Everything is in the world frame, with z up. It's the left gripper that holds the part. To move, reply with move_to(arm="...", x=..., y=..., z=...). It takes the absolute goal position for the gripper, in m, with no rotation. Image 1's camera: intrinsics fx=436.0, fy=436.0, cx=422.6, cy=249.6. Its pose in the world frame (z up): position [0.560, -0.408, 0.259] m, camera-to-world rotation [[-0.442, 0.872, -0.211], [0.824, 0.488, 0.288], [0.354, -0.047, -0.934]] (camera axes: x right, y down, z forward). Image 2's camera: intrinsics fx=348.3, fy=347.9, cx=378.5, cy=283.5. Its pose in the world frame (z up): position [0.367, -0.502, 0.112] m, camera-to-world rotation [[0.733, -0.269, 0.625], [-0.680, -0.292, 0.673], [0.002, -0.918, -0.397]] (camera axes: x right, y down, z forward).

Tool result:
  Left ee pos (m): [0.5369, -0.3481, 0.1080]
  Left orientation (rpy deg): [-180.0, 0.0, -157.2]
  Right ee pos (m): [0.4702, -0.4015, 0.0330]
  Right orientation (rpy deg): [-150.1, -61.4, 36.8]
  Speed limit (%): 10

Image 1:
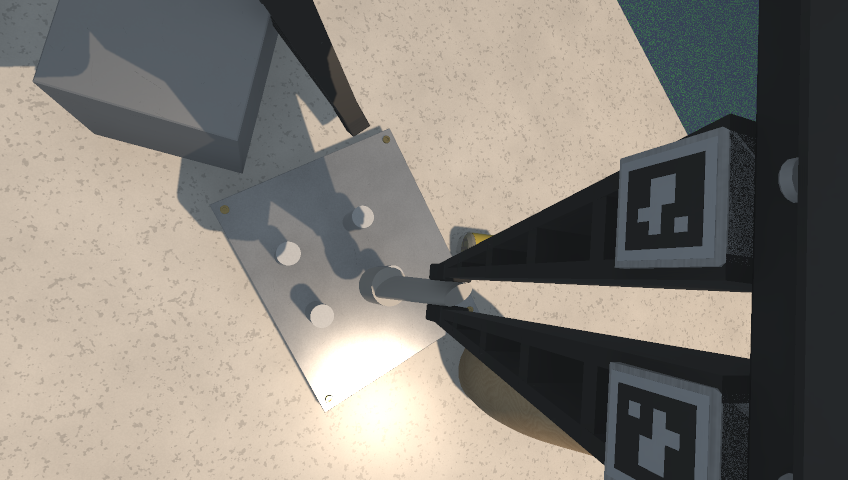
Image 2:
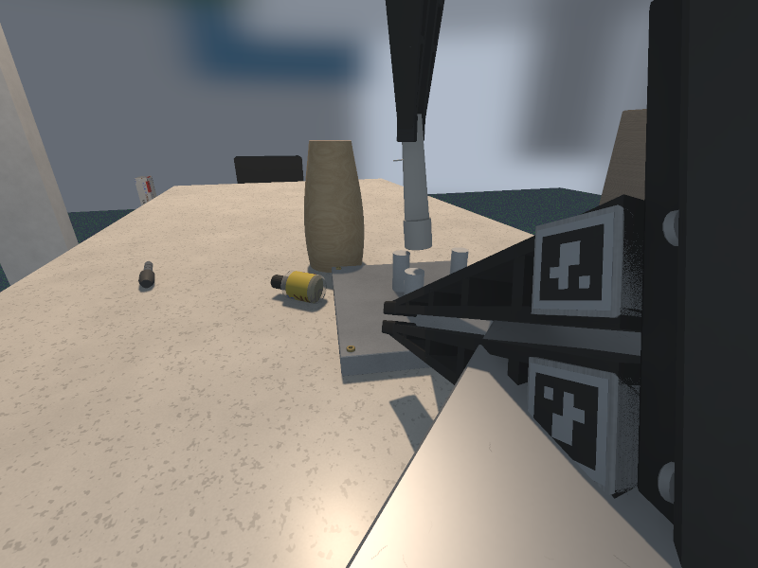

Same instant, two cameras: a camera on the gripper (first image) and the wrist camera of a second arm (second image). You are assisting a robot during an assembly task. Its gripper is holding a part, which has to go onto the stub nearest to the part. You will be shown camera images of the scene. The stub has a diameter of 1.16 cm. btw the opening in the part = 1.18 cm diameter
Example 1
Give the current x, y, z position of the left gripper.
[0.5369, -0.3481, 0.1080]
